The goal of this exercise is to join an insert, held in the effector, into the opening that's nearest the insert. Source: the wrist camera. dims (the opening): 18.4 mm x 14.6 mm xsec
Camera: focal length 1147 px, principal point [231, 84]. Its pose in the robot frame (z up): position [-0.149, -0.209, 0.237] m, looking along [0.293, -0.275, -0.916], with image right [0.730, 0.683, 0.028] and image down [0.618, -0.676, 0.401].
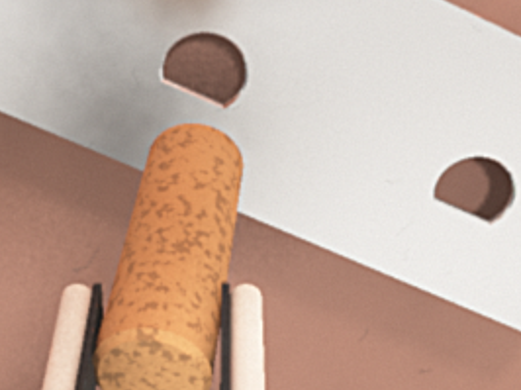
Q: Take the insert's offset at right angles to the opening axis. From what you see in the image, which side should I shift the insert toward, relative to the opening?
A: The right
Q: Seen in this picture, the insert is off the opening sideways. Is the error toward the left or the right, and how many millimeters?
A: Toward the left, 1.7 mm
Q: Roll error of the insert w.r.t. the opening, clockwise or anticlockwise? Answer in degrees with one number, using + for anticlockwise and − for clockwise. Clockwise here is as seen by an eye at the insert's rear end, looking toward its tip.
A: 27
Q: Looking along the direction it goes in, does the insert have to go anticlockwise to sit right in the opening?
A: No
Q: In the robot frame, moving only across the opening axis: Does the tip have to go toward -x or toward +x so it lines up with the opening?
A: +x
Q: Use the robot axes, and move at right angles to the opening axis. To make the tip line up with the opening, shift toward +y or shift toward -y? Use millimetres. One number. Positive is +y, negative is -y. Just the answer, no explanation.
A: 0.6
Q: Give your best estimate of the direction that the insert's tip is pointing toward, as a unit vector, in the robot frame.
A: [-0.01, 0.19, -0.98]
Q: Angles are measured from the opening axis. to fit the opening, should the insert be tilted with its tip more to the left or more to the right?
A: left
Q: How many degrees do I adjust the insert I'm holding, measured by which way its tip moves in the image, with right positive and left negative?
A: -7°
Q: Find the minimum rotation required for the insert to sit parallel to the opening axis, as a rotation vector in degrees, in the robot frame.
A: [-11, 0, 0]
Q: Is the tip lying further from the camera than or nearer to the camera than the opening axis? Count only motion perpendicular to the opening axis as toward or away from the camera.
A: nearer
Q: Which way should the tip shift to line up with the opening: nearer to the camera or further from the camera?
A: further
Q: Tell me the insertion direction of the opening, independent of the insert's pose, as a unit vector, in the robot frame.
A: [0.00, 0.00, -1.00]
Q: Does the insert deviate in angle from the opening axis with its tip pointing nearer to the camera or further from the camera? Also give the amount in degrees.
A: nearer, 8°
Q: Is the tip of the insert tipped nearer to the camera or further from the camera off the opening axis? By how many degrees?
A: nearer, 8°
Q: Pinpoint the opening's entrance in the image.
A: [204, 72]
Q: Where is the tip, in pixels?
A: [196, 159]
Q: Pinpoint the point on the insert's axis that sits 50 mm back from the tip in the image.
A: [155, 357]
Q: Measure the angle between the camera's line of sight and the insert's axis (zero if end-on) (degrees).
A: 36°
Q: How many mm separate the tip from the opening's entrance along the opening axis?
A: 42.3 mm
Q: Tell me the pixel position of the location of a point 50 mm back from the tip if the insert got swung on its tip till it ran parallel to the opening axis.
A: [196, 319]
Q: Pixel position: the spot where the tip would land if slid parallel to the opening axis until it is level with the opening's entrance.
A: [196, 69]
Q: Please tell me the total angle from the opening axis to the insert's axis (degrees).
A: 11°
